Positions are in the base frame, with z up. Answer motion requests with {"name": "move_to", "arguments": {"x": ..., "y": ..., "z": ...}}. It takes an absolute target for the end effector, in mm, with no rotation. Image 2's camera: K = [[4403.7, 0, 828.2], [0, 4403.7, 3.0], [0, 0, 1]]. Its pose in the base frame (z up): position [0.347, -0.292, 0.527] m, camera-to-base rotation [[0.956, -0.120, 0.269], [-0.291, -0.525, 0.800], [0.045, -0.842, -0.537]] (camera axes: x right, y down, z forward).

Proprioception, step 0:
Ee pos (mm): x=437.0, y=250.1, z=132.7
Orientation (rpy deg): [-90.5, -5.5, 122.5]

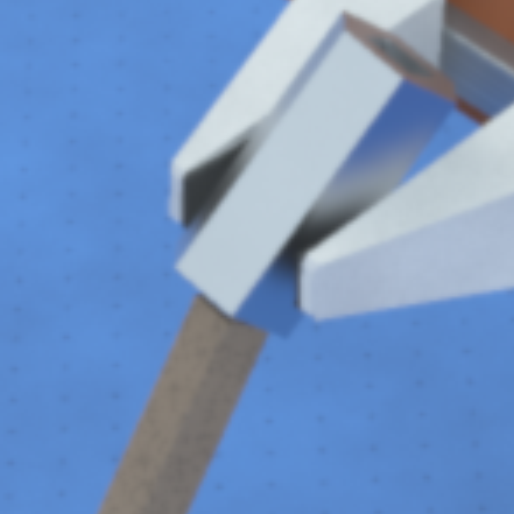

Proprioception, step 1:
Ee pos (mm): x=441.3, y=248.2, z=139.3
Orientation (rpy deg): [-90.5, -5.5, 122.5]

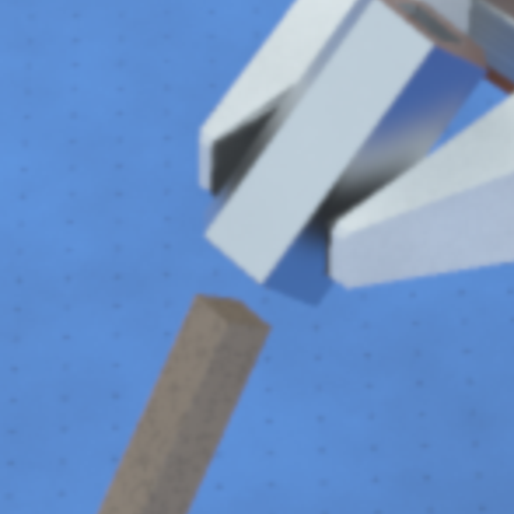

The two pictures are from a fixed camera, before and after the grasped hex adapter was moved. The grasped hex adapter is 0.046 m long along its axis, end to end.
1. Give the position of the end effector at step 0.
x=437.0, y=250.1, z=132.7
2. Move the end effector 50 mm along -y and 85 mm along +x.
{"name": "move_to", "arguments": {"x": 526.3, "y": 198.2, "z": 139.3}}
